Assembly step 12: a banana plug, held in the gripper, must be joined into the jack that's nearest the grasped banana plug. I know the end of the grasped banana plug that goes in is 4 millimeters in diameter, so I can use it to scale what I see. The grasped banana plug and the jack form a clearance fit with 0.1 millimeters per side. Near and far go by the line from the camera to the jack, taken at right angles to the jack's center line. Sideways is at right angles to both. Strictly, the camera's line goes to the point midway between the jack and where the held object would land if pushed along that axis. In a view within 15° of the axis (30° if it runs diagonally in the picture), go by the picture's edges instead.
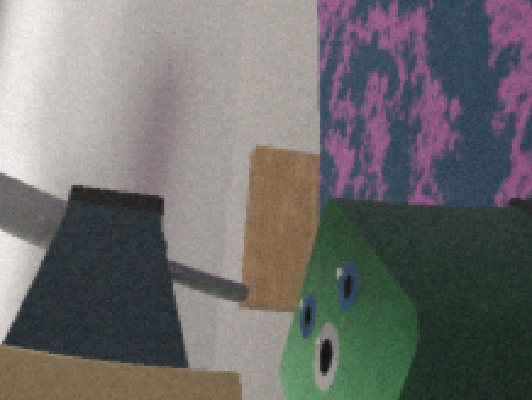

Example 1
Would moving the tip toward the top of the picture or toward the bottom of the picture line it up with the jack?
down
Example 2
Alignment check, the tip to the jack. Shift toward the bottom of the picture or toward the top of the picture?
down
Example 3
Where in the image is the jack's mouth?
(308, 316)
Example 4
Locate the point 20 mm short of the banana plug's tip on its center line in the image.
(147, 262)
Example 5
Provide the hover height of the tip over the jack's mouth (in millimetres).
12.2
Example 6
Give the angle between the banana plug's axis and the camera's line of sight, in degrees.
72
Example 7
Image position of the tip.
(245, 295)
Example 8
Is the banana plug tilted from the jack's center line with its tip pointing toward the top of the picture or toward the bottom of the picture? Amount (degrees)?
11 degrees down
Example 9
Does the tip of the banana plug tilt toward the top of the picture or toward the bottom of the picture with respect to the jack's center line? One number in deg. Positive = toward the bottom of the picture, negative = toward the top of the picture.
11
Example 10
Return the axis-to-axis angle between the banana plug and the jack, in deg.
13
